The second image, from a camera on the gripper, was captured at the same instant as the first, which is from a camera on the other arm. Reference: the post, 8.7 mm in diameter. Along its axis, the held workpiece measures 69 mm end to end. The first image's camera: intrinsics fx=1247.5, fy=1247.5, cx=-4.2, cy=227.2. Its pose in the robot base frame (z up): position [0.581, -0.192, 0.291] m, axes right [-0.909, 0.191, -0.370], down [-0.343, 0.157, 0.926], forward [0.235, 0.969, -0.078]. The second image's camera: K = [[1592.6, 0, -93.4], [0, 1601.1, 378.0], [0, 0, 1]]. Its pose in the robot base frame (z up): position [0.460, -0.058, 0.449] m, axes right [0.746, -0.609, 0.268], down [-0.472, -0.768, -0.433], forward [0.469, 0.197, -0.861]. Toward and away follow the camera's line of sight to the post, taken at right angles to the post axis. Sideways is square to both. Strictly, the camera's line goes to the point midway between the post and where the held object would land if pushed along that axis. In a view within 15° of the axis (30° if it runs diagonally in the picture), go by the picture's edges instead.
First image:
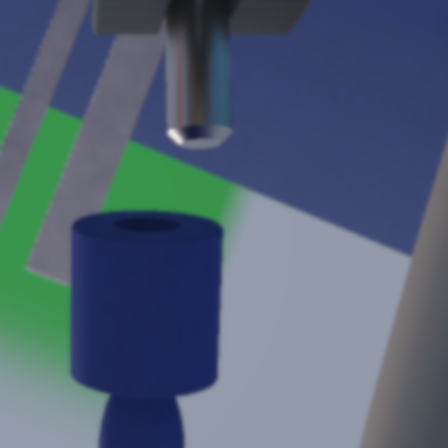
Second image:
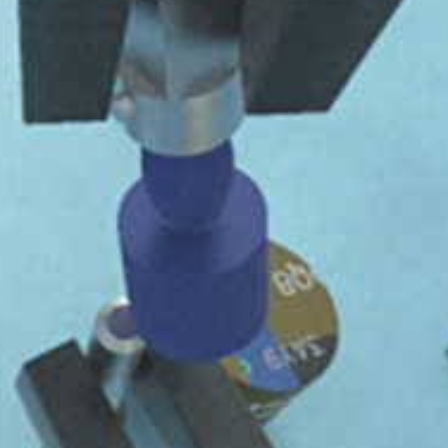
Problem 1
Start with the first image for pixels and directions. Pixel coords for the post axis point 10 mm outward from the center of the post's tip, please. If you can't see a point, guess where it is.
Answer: [202, 216]

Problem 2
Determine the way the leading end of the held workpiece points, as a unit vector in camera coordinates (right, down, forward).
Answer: [0.00, -0.98, -0.21]

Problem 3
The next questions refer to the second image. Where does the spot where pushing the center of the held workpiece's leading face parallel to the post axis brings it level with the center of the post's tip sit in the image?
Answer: [186, 326]

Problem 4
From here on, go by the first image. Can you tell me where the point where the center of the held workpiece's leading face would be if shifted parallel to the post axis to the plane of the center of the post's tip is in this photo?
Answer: [145, 135]

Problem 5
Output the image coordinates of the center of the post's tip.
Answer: [200, 143]

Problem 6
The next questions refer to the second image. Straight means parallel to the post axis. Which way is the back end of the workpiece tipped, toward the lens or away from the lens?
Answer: Away from the lens

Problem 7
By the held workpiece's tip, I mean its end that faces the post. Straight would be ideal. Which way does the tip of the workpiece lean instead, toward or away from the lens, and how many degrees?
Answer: Toward the lens, 13°

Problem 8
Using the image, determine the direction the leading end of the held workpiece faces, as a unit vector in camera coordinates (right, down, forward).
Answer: [0.20, 0.53, 0.83]

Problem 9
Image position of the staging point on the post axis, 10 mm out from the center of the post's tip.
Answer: [131, 304]

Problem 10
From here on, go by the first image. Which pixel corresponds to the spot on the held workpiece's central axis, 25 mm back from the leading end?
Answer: [142, 406]

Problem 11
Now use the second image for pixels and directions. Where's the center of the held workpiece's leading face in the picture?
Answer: [198, 304]

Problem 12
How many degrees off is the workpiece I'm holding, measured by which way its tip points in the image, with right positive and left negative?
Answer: 17°

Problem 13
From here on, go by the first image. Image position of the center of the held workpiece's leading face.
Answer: [147, 224]

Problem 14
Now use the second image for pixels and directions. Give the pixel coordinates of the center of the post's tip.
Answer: [124, 322]

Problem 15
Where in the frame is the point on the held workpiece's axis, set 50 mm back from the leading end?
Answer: [179, 60]
